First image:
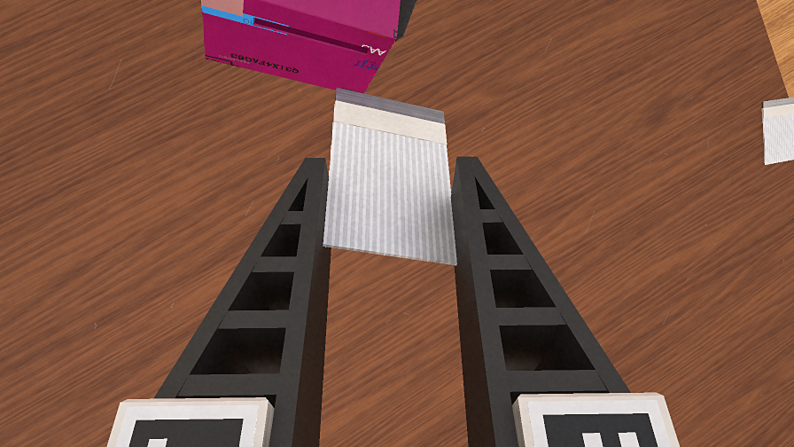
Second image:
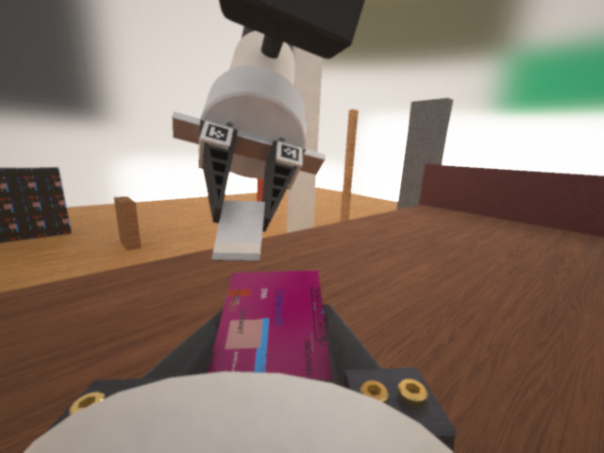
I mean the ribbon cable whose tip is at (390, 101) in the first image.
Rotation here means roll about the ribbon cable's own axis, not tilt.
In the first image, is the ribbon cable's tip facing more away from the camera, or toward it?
Away
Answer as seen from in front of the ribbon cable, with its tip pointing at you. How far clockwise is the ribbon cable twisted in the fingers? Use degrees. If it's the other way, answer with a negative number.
-16
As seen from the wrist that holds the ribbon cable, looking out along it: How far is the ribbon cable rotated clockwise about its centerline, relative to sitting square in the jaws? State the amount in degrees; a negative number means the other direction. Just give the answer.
16
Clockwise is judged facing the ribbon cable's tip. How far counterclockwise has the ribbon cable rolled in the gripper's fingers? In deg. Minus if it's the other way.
16
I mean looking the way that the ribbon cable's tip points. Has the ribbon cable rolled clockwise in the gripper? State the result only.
Yes
